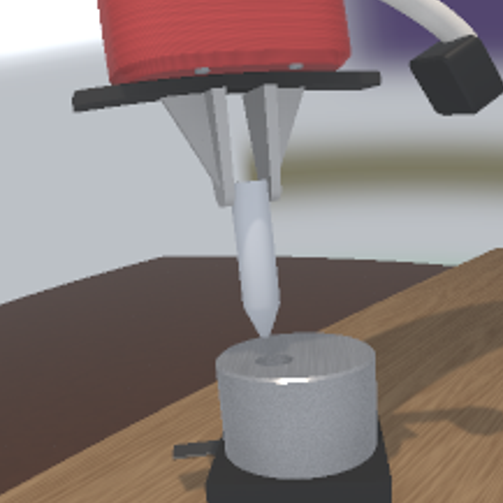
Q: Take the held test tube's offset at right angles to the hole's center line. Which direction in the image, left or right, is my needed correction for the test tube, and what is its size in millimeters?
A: Right, 2.8 mm

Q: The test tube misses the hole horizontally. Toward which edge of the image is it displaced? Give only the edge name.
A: left

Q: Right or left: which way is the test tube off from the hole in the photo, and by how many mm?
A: Left, 2.8 mm
